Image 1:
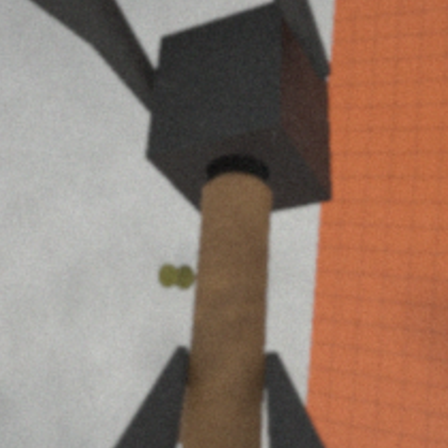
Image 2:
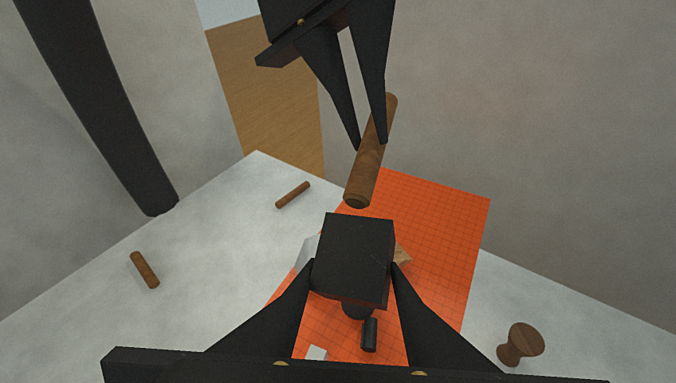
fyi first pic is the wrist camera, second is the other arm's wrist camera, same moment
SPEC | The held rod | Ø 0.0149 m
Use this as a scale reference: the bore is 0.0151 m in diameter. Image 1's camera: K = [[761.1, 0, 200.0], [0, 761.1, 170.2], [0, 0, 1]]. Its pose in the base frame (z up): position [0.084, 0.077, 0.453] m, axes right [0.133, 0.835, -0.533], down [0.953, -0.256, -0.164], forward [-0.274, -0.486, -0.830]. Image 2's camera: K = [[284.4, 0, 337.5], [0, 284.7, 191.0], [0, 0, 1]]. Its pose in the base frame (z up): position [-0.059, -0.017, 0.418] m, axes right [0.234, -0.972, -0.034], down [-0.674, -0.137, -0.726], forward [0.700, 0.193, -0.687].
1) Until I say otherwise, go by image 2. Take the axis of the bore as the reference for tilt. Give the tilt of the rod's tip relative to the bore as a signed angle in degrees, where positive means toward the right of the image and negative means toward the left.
-5°
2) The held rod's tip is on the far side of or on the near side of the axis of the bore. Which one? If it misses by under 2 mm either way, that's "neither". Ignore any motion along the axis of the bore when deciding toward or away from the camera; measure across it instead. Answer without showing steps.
Near side
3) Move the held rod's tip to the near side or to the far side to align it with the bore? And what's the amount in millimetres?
6.3 mm to the far side
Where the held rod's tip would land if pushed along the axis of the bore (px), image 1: (239, 152)
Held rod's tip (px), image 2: (355, 203)
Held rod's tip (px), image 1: (237, 185)
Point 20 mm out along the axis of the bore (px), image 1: (233, 249)
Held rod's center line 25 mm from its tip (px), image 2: (366, 166)
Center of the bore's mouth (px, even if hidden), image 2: (361, 225)
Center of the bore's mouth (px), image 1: (237, 172)
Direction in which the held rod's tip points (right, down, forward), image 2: [-0.29, 0.83, -0.48]
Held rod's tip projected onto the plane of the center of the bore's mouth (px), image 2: (352, 219)
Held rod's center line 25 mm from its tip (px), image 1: (230, 296)
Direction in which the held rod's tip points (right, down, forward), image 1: [0.08, -0.89, 0.45]
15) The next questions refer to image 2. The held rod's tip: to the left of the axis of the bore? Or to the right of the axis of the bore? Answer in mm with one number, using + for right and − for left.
-5.3
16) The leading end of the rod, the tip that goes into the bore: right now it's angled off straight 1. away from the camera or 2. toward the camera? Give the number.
2
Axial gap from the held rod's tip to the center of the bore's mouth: 8.7 mm
